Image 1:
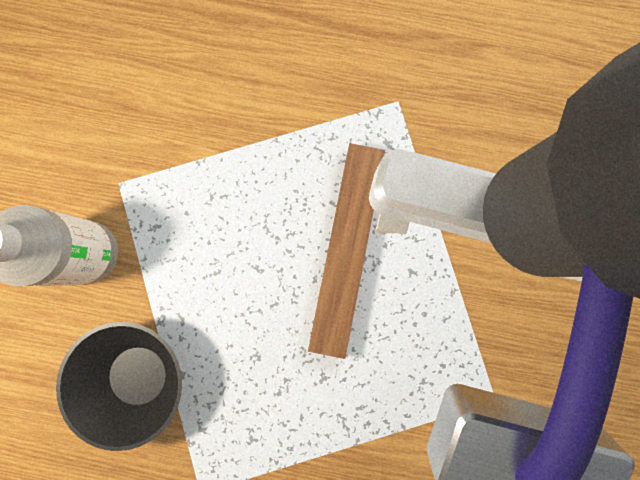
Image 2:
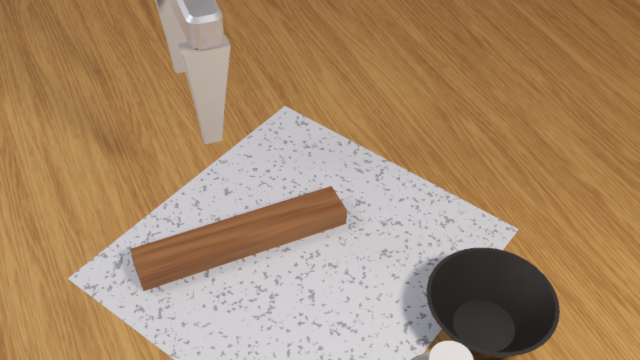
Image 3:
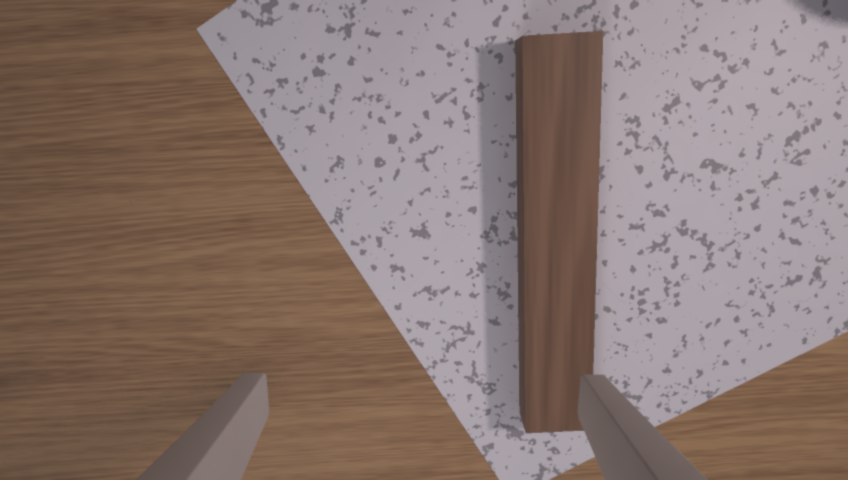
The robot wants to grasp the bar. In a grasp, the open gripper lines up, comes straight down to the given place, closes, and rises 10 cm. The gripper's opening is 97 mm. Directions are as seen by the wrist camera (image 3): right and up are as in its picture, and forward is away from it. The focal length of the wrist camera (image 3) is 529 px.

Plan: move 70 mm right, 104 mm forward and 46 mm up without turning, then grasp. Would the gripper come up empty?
No.

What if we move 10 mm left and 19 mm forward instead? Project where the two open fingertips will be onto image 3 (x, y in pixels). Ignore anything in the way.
[255, 377] and [535, 378]

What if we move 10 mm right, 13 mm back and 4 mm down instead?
[288, 419] and [627, 420]

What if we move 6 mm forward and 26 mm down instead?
[273, 466] and [573, 467]

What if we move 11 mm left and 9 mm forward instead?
[241, 385] and [536, 386]
